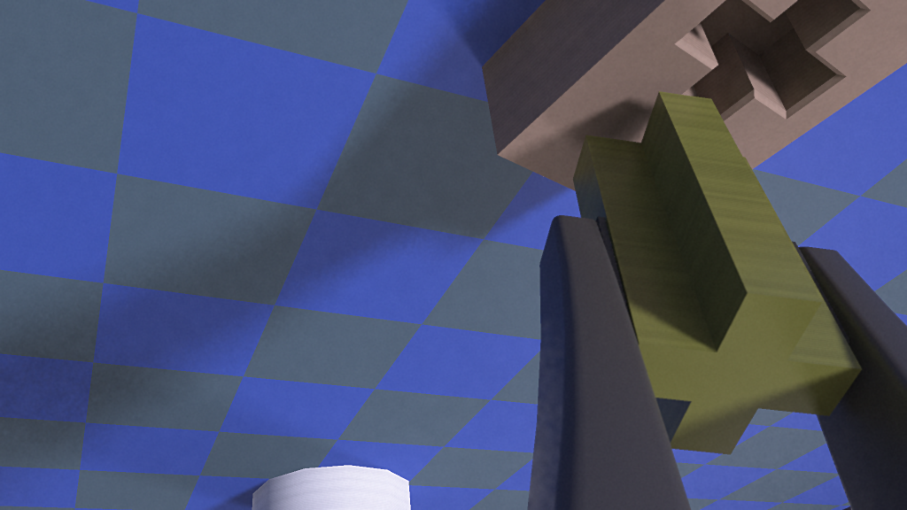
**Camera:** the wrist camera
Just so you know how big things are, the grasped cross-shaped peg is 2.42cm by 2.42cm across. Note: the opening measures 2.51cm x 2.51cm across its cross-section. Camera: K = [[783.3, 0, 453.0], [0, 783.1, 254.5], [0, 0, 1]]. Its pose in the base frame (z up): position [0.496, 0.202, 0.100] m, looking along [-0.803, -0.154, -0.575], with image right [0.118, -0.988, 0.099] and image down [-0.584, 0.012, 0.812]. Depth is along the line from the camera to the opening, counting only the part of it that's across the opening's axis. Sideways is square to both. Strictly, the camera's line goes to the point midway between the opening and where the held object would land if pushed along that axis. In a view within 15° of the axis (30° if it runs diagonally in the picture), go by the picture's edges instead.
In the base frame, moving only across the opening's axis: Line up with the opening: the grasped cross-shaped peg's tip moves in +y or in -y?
-y
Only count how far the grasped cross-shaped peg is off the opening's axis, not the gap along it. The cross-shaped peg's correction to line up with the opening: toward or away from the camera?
Toward
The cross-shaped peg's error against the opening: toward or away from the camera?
Away
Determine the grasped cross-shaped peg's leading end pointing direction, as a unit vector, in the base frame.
[-0.26, -0.13, -0.96]
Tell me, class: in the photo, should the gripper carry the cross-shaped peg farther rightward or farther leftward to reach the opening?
It should carry it farther rightward.
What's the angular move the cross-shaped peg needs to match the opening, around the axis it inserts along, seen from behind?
28 degrees clockwise
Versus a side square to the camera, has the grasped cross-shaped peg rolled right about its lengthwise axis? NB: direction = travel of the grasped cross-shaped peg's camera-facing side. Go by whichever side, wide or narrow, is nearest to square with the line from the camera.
yes
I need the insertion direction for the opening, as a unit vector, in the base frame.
[0.00, 0.00, -1.00]
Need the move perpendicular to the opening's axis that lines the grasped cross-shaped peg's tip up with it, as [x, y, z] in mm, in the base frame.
[15.9, -11.5, 0.0]
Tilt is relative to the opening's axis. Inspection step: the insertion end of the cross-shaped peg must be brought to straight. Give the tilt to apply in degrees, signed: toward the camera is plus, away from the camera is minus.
17°
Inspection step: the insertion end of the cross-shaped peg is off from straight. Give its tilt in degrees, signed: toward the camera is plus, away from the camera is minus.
-17°
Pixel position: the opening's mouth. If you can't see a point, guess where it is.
x=763, y=60
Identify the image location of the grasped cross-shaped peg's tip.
x=658, y=168
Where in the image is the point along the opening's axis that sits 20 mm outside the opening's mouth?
x=816, y=168
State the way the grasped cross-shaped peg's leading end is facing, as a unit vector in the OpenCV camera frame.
[0.00, -0.62, 0.78]
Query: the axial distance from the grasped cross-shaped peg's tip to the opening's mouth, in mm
5.8 mm
